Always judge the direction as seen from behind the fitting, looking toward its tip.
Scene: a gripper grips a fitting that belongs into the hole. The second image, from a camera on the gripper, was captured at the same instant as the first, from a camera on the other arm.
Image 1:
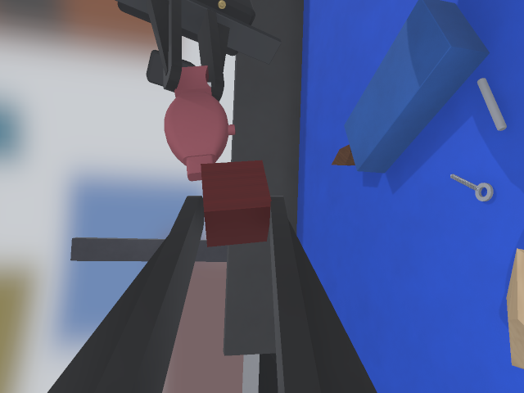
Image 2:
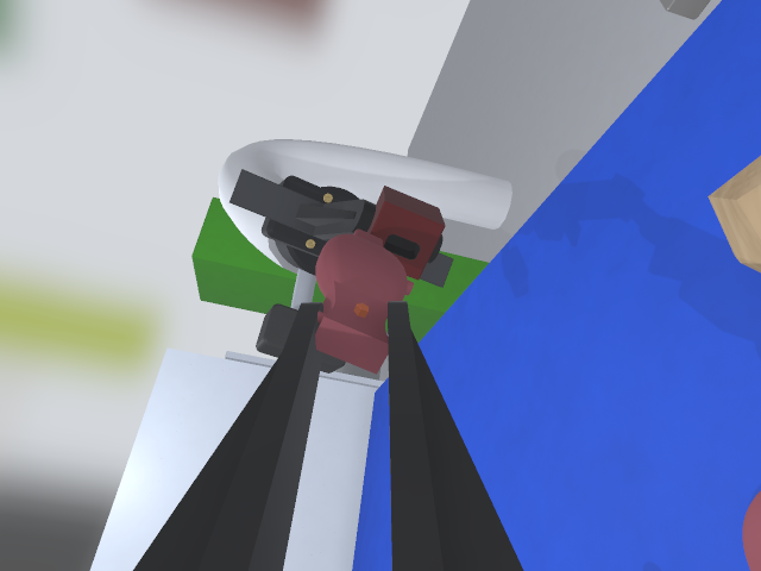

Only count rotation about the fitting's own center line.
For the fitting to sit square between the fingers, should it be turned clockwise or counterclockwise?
Counterclockwise

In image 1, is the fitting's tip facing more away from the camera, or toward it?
Toward

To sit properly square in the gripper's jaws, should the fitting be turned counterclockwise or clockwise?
Counterclockwise
